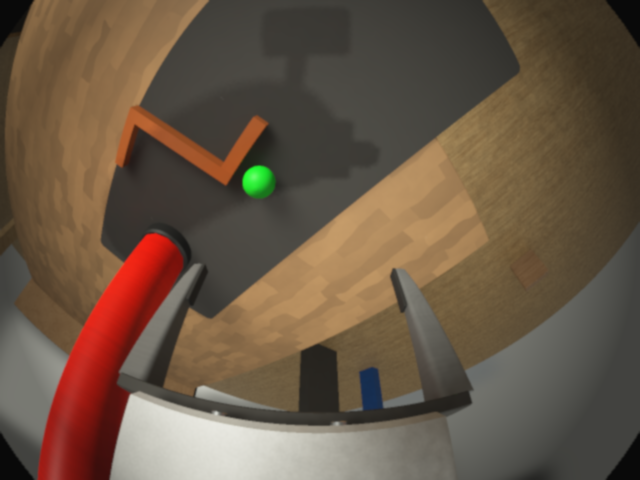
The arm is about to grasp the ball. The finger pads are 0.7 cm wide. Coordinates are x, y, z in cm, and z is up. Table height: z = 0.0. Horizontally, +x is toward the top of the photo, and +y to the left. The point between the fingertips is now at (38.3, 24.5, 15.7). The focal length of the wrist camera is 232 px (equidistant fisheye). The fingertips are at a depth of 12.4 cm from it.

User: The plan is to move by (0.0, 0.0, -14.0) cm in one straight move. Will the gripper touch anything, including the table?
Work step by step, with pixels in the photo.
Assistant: Path of the gripper's tip: (296, 271) to (307, 175)
Height above the table: 15.7 cm to 1.7 cm
After 12.4 cm, a finger hits the ball at (253, 184).
Answer: Yes

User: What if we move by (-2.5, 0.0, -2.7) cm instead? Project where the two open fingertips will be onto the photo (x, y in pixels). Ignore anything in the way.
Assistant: (230, 266) and (375, 269)

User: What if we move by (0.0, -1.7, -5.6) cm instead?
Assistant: (255, 216) and (394, 219)
